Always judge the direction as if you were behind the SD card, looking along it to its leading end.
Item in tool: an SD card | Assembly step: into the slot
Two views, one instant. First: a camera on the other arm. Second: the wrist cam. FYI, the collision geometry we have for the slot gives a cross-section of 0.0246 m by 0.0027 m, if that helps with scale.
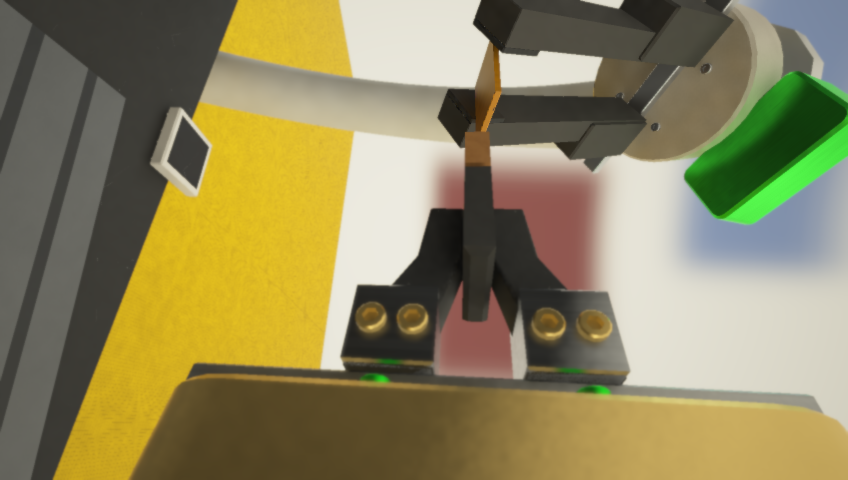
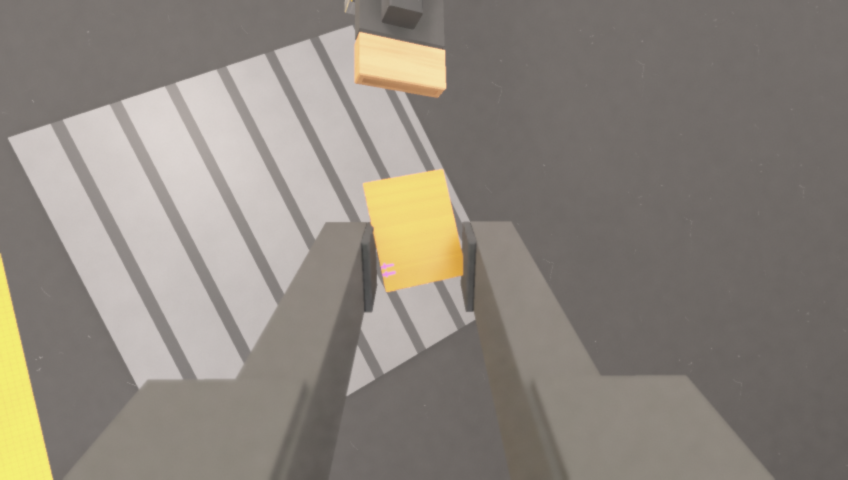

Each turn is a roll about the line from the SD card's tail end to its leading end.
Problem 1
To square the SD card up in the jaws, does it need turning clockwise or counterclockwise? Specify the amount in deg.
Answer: Counterclockwise, 8 degrees
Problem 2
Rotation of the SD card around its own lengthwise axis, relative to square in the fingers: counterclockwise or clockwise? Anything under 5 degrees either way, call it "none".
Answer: Clockwise
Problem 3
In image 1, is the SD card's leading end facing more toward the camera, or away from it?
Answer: Toward
